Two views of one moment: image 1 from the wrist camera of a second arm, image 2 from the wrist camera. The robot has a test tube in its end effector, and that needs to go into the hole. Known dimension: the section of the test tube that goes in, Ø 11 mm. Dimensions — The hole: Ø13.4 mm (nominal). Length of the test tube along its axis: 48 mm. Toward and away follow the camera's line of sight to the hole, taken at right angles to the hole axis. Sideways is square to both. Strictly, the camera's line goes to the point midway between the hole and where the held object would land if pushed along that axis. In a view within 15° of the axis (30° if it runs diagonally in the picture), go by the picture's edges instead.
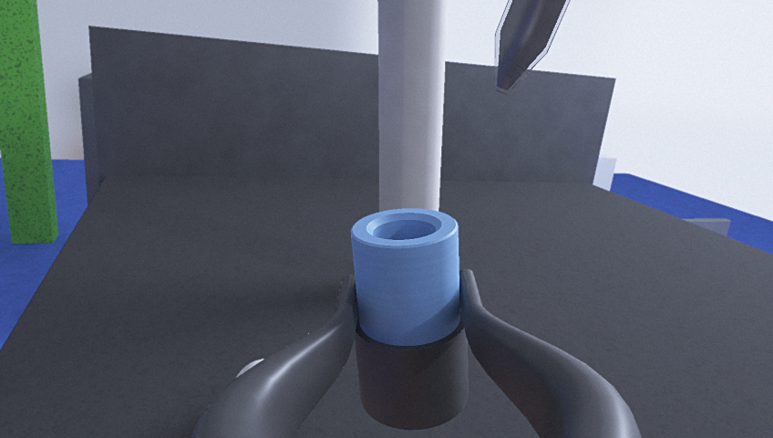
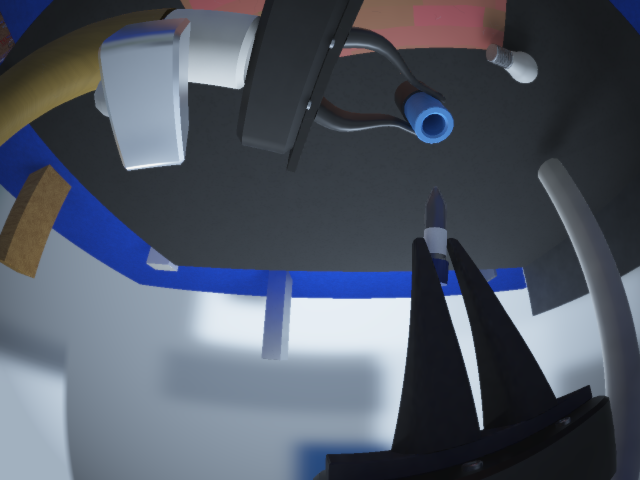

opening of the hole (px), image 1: (403, 225)
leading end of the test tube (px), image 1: (500, 92)
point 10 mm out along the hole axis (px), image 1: (401, 179)
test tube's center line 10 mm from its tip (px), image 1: (521, 42)
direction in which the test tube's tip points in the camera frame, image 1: [-0.32, 0.87, 0.36]
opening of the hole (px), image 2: (434, 125)
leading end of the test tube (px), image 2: (435, 187)
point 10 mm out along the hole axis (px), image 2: (441, 135)
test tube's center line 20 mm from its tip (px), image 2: (435, 224)
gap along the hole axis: 25.6 mm
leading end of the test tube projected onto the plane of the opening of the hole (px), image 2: (422, 158)
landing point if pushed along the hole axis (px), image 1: (500, 211)
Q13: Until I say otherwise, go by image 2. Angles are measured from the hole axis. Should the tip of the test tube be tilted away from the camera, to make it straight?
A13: Yes
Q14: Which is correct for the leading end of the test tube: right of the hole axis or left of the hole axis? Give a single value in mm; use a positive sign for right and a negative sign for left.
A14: -15.7
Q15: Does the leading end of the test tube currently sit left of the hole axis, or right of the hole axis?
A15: left
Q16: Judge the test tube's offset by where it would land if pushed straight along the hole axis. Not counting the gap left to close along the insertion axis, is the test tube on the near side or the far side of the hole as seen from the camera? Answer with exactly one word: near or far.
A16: far
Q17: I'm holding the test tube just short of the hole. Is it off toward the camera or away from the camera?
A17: It's off away from the camera.
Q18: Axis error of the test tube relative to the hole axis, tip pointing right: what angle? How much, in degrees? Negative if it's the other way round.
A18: 21
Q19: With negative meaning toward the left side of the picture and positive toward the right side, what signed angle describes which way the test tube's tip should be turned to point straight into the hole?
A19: -21°
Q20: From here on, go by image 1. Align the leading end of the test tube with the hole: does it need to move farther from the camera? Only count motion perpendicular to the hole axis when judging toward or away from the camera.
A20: no
